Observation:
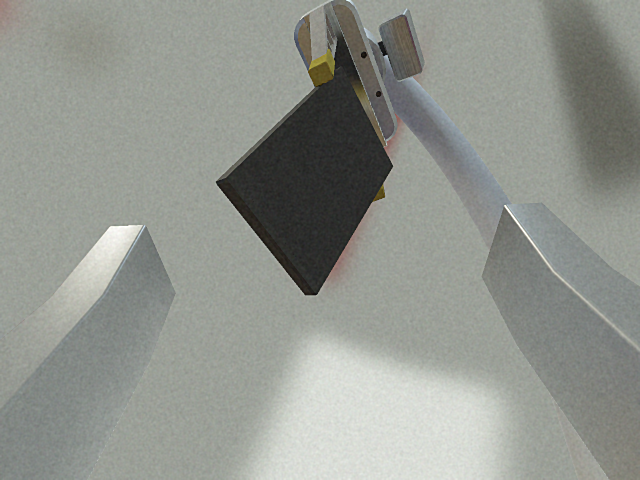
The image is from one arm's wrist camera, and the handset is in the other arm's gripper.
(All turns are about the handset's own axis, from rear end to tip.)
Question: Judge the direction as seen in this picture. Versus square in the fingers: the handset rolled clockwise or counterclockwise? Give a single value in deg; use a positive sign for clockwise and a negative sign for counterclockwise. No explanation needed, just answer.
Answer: -6
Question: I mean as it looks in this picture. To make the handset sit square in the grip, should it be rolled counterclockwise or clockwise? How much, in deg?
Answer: Clockwise, 6°
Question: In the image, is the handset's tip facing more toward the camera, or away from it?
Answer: Toward
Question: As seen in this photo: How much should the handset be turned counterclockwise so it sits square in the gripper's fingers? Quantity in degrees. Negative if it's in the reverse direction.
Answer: -6
